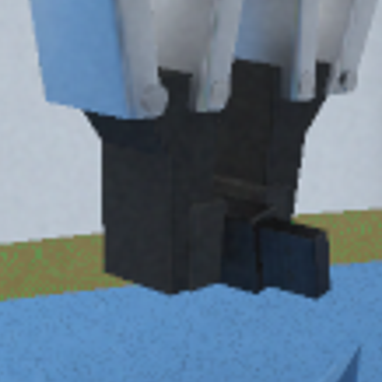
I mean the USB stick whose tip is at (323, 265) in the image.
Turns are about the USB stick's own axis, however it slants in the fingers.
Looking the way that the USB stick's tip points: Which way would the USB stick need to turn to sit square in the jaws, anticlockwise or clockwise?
Anticlockwise
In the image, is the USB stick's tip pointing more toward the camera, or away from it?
Toward
